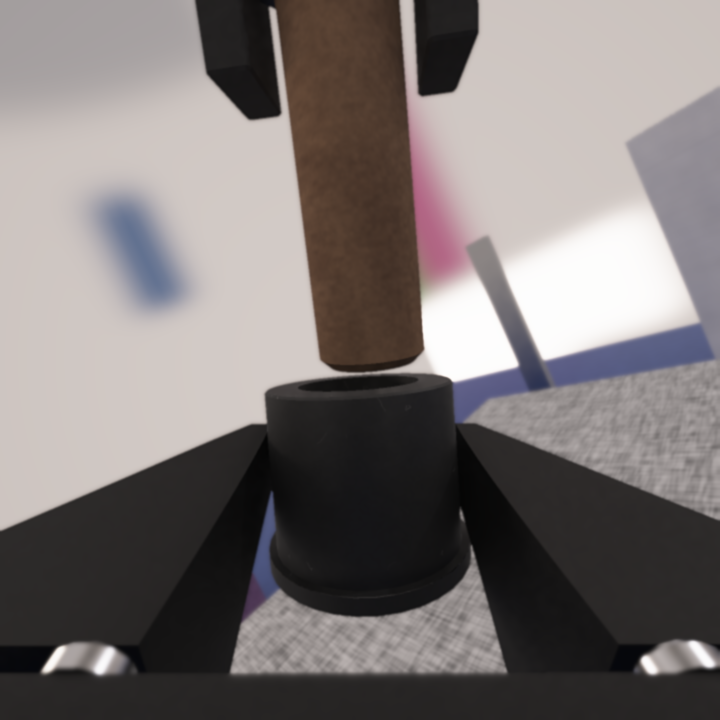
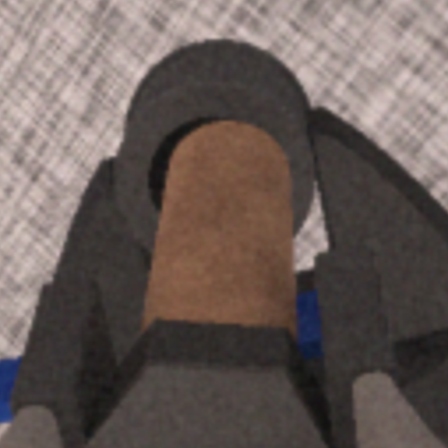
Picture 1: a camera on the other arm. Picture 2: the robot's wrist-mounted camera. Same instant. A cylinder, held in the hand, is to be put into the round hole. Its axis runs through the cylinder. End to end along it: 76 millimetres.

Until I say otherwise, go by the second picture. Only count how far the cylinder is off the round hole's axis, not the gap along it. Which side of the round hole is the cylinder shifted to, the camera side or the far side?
The camera side, 2.9 mm.
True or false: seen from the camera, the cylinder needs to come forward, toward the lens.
False
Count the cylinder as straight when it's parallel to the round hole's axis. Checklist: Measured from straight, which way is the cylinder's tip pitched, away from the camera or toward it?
The tip is pitched 8° toward the camera.
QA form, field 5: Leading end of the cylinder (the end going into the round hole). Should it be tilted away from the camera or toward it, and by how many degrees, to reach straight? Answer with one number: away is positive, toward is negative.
8°
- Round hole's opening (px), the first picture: [358, 382]
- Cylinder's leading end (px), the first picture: [372, 362]
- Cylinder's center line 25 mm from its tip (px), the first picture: [359, 233]
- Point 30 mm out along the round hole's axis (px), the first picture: [347, 227]
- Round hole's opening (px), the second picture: [214, 181]
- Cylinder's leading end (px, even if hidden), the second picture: [229, 172]
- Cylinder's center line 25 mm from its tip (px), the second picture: [225, 243]
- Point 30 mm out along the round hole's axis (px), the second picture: [207, 240]
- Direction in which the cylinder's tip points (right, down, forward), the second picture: [0.11, -0.31, 0.94]
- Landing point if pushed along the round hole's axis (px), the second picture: [229, 166]
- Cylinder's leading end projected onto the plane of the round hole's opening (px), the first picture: [373, 380]
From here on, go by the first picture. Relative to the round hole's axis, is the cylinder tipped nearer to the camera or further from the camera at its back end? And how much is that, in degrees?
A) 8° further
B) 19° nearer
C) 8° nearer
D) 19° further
C
